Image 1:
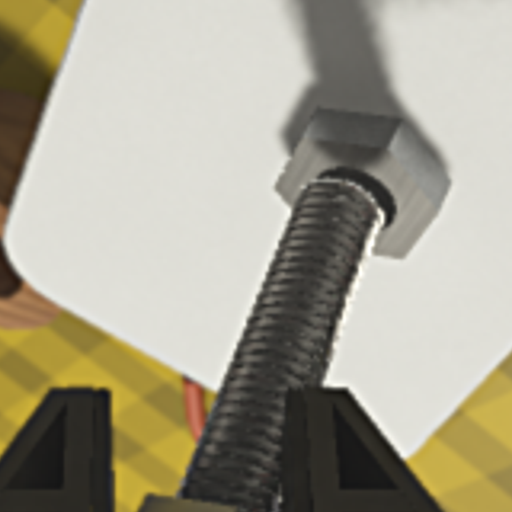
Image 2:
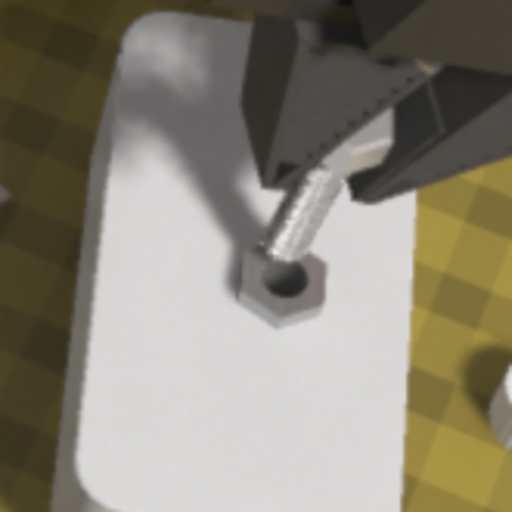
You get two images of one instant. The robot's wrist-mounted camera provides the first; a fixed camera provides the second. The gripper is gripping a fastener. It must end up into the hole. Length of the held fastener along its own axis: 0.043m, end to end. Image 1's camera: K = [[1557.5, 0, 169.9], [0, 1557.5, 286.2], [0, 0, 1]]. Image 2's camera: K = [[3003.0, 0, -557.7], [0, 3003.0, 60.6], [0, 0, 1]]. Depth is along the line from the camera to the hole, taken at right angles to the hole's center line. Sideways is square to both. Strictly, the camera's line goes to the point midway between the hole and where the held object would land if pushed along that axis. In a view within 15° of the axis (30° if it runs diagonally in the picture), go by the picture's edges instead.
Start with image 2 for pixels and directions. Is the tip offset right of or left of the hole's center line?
left

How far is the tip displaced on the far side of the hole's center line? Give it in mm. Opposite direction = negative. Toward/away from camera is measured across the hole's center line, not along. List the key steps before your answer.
Image 2: tip at (284, 242), hole at (284, 277)
Image 1: tip at (340, 207), hole at (354, 200)
Let g be the gap along the axis, d the offset away from image 2's camera, and s the offset to the right in image 2
s ≈ -2.1 mm
In image 2 it looks 5.6 mm out along the axis: 0.52 g + 0.86 d = 5.6
In image 1 it looks 1.1 mm out along the axis: 0.75 g - 0.62 d + 0.22 s = 1.1
Solving: g = 5.0 mm, d = 3.5 mm
Final answer: 3.5

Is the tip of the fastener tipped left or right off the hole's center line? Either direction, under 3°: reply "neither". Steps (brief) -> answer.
Tip at (284, 242)
30 mm back along its center line: (332, 156)
If it were straight, that would be at (318, 153)
The difference has a component of 13.3 px right
At about 6.33 px/mm, that's 13.3 / 6.33 = 2.1 mm
Its back end leans asin(2.1 / 30) = 4° that way, so its tip points left
Final answer: left
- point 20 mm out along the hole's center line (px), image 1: (276, 358)
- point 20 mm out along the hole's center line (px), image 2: (306, 219)
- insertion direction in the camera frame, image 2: [0.05, 0.54, 0.84]
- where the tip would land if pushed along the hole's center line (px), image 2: (278, 256)
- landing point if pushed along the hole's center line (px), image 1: (358, 170)
